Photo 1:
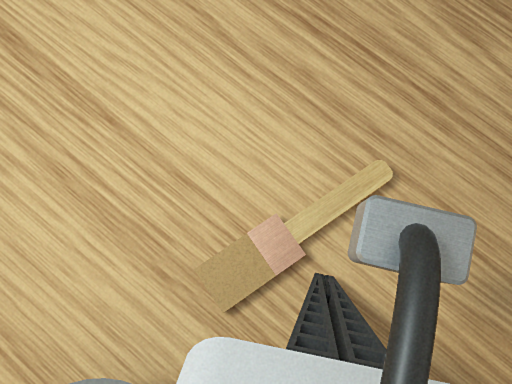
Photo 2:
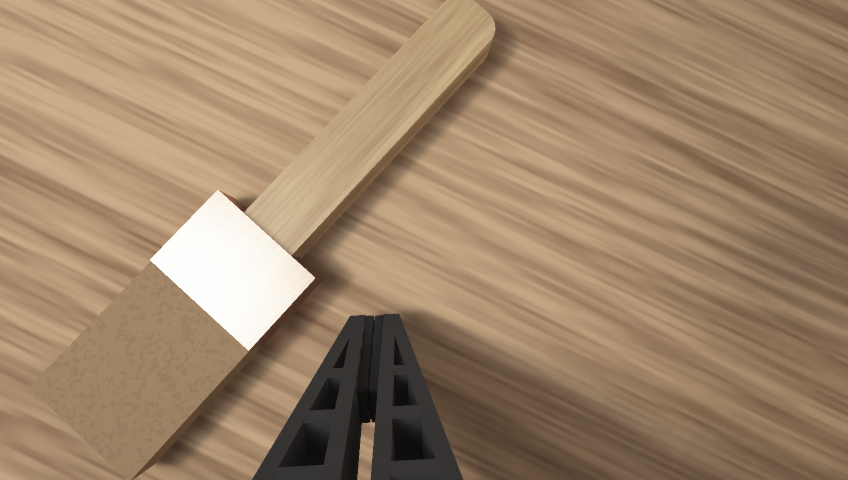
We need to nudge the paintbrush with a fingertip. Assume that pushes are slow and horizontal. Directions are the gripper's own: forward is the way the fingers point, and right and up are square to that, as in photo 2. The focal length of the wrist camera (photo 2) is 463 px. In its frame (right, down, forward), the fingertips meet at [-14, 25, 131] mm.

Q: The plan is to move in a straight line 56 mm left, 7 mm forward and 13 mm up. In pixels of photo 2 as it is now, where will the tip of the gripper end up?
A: [174, 285]

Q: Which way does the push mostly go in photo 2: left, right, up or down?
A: left

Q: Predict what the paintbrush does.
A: It slides, and turns clockwise by about 25° (seen from above).

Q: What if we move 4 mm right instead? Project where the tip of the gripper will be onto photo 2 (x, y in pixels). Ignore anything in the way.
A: [390, 328]

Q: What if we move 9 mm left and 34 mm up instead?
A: [330, 218]

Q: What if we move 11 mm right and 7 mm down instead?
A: [416, 347]

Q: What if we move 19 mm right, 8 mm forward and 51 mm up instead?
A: [439, 142]
